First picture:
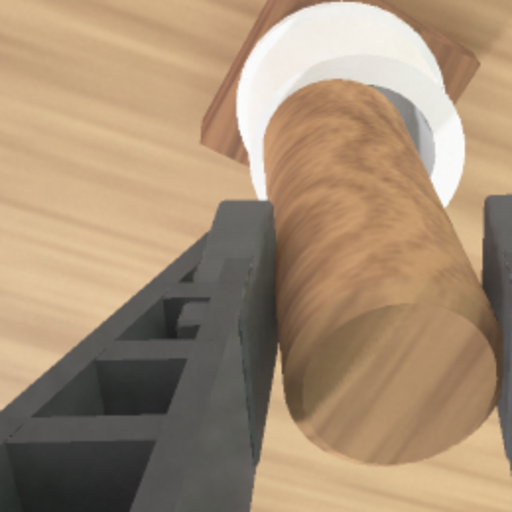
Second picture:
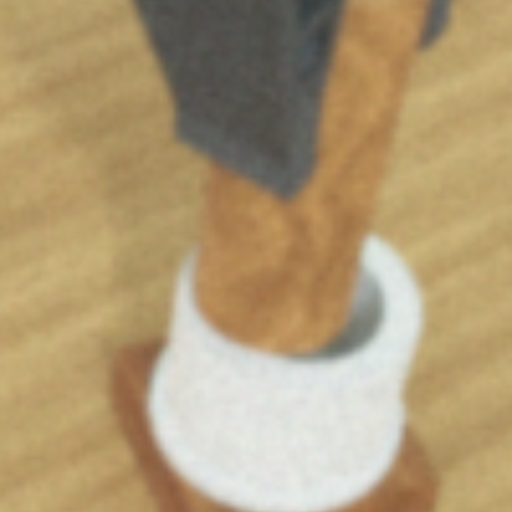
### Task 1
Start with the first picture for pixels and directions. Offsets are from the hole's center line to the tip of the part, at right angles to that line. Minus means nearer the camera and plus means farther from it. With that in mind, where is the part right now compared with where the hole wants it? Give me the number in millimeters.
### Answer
-4.2 mm
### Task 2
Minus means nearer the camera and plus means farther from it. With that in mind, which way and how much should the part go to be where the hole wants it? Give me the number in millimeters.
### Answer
+4.2 mm
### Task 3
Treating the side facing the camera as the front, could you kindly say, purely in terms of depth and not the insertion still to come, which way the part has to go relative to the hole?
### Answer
Toward the back
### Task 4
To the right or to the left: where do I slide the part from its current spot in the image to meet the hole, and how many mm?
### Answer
To the right, 3.5 mm
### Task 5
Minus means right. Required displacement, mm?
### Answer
-3.5 mm
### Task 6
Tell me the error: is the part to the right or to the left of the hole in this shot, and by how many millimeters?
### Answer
To the left, 3.5 millimeters
